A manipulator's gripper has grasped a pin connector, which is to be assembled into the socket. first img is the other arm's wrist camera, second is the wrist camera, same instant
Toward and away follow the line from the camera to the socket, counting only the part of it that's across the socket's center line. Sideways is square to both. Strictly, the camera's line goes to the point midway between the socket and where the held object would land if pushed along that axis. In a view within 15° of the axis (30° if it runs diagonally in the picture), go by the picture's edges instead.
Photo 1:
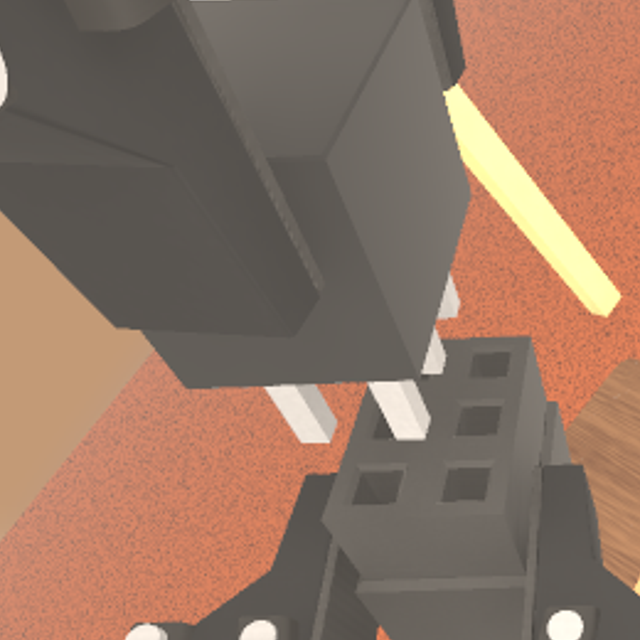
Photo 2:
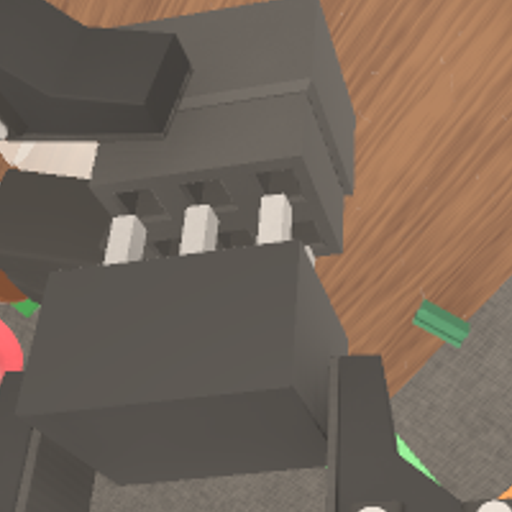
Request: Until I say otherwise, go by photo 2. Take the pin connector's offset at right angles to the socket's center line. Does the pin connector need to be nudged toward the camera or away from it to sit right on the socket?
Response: Away from it
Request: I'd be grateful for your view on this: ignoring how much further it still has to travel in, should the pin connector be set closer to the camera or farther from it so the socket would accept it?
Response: farther
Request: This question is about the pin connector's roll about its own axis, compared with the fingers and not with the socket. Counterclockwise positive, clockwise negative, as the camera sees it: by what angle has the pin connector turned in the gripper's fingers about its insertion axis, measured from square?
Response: 6.9°
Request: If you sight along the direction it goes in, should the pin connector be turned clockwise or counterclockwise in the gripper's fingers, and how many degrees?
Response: Clockwise, 6.9 degrees
